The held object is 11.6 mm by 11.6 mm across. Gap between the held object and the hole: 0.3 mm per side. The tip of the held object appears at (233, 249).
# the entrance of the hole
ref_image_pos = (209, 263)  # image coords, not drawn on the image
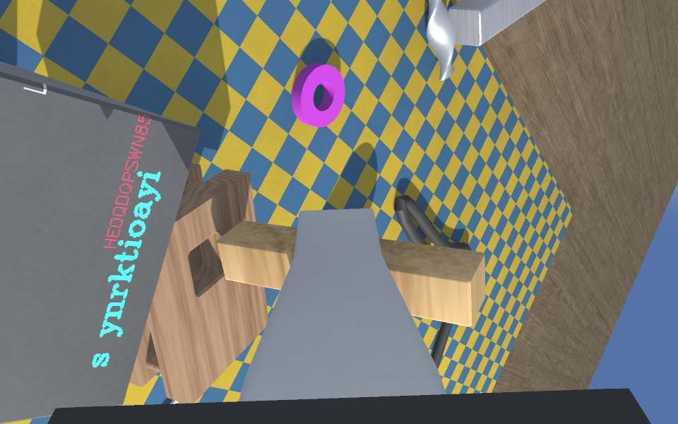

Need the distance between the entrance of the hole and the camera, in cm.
14.8 cm
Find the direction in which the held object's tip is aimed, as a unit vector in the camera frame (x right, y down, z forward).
[-0.88, -0.10, 0.46]
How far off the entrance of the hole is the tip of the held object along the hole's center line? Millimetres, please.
3.2 mm
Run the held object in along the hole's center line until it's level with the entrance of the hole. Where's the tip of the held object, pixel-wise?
(223, 247)
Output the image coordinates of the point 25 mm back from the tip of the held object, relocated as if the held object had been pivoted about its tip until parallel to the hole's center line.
(319, 270)
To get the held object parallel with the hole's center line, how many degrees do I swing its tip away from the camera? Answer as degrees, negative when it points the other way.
-3
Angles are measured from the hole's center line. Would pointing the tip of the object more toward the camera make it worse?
No
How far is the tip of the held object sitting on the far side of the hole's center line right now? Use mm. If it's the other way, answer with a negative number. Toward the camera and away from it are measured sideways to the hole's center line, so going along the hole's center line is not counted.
4.0
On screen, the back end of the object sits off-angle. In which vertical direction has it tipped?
Up
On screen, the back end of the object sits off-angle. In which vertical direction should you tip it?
Down
